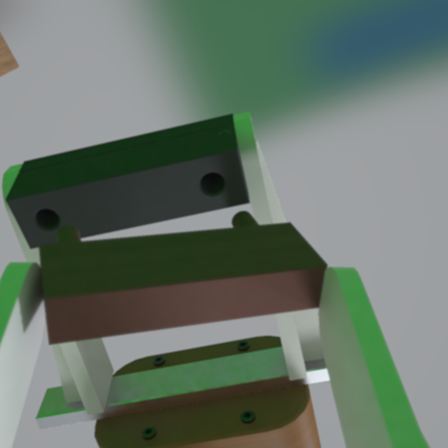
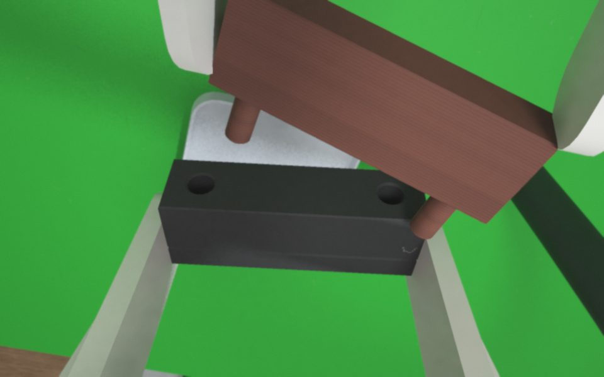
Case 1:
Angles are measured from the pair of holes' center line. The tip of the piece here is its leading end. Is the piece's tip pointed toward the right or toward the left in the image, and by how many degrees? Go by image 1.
Toward the left, 15°
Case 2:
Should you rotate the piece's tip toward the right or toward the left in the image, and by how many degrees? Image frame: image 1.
Toward the right, 15°
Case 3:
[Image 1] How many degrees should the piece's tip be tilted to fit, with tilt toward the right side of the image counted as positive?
15°
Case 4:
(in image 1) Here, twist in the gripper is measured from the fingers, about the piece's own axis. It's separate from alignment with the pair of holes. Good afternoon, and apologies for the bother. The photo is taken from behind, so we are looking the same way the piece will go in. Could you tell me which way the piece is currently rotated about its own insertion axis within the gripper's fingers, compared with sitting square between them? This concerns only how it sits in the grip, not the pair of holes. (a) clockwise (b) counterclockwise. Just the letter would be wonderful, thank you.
a
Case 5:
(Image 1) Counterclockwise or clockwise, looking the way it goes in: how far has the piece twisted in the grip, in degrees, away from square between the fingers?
clockwise, 2 degrees
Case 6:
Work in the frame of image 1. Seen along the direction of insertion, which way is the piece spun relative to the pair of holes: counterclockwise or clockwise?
It's spun clockwise.
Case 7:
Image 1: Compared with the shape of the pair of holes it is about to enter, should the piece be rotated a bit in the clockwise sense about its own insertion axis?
No
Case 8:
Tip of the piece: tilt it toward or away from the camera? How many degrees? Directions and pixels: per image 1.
Toward, 7°
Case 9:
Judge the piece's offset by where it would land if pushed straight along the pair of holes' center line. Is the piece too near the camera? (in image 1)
No
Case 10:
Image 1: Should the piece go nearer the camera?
Yes
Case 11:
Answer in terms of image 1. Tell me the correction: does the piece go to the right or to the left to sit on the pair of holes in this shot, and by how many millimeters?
To the left, 9 millimeters
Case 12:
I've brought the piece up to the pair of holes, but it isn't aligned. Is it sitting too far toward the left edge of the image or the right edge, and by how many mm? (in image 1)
The right edge, 9 mm
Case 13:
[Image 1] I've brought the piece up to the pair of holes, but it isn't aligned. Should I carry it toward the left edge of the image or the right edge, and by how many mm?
The left edge, 9 mm
